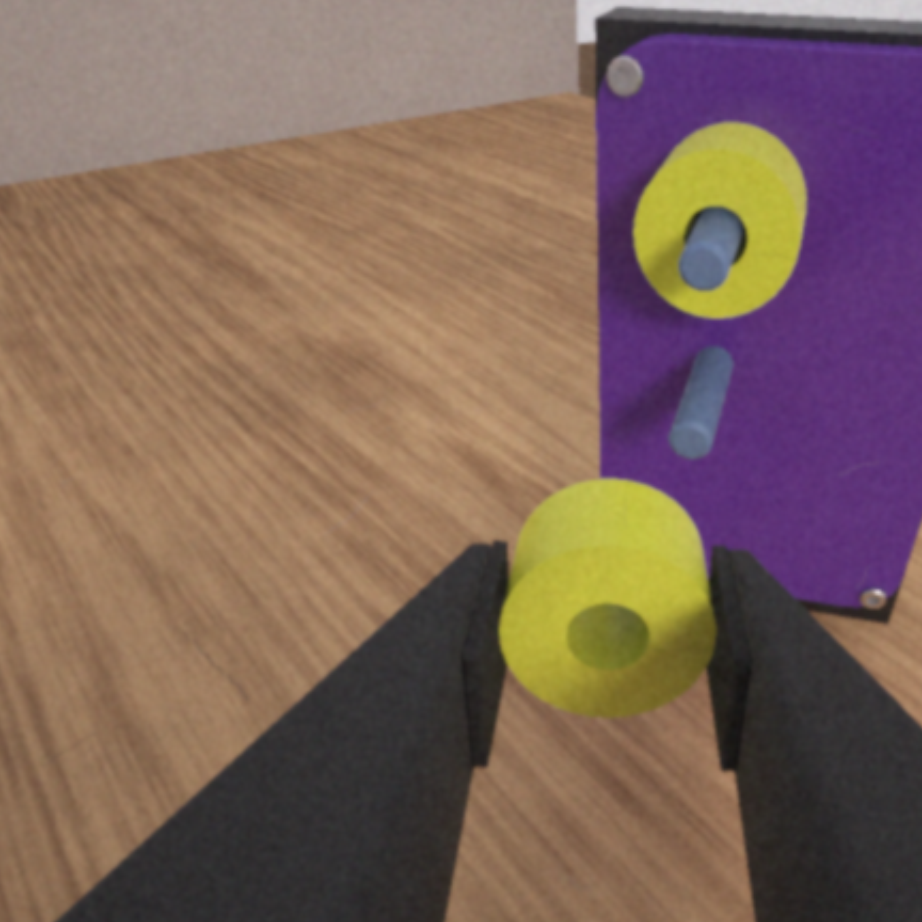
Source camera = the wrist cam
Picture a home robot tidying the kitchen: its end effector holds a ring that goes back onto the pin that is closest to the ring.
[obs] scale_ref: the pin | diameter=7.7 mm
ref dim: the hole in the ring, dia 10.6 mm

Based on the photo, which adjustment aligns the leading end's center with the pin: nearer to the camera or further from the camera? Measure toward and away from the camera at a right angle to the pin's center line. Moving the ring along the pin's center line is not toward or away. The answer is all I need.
Nearer
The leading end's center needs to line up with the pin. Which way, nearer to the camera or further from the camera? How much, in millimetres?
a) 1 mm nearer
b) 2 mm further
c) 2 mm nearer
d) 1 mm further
c
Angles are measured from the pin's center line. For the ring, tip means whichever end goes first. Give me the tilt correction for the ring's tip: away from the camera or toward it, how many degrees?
Toward the camera, 13°
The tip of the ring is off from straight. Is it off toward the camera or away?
away
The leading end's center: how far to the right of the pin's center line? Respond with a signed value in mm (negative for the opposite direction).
-6
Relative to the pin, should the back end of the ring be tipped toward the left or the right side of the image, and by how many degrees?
Toward the left side, 11 degrees
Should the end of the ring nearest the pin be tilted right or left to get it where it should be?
right
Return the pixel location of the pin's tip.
(689, 443)
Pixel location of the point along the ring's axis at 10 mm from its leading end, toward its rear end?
(608, 601)
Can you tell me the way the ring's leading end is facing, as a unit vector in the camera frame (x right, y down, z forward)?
[-0.01, -0.50, 0.87]
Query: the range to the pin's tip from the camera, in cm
13.9 cm
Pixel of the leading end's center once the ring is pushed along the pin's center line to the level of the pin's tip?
(655, 439)
